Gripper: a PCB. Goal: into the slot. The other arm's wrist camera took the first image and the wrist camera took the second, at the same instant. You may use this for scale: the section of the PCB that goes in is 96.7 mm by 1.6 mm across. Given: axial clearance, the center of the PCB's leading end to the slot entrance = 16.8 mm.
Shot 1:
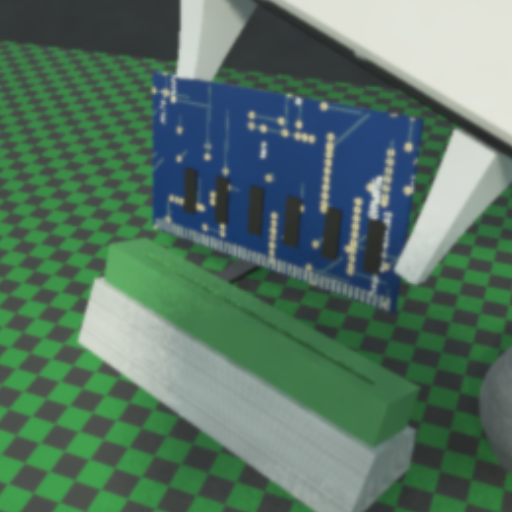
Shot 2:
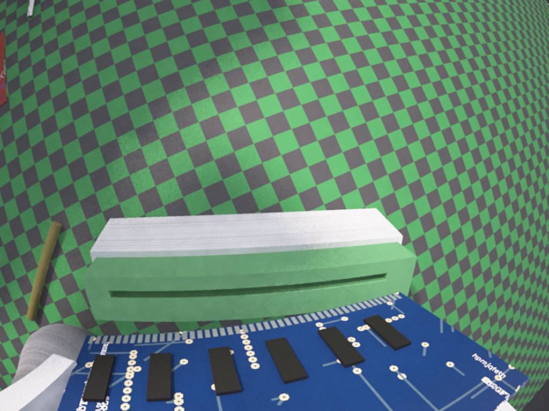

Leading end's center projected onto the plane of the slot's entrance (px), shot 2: (252, 291)
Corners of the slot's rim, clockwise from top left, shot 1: (146, 256), (151, 255), (371, 379), (366, 381)
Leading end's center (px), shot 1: (259, 264)
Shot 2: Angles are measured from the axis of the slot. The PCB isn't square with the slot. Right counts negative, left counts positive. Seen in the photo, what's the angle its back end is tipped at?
-8°
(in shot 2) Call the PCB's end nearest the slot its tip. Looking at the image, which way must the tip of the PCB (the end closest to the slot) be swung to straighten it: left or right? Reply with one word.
right
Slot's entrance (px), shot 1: (247, 311)
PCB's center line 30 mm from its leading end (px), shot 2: (296, 402)
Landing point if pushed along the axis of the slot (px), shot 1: (247, 311)
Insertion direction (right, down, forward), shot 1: [-0.17, 0.89, 0.43]
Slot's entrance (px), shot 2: (253, 291)
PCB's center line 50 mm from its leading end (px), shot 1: (269, 103)
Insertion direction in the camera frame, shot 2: [-0.17, -0.29, 0.94]
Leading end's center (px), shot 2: (258, 324)
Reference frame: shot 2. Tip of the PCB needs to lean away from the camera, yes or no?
No
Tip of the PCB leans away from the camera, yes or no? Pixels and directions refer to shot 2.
Yes
